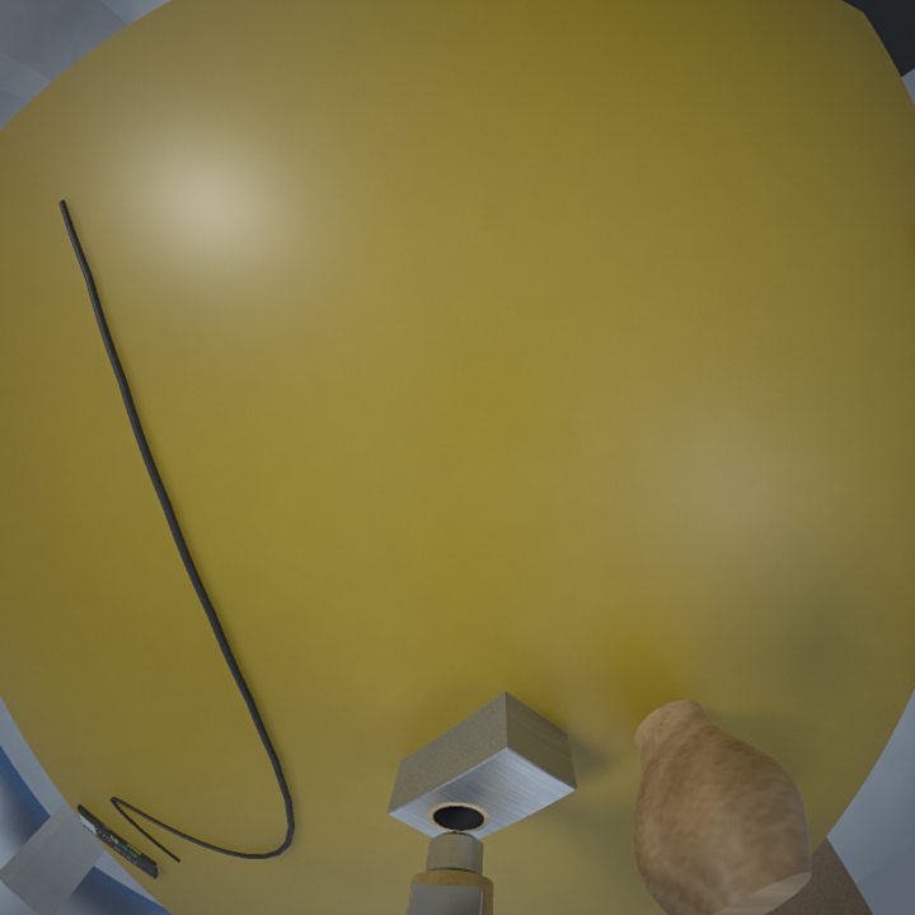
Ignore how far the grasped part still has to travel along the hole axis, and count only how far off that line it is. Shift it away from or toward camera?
Away
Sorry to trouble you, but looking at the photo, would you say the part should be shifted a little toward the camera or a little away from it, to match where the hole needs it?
away
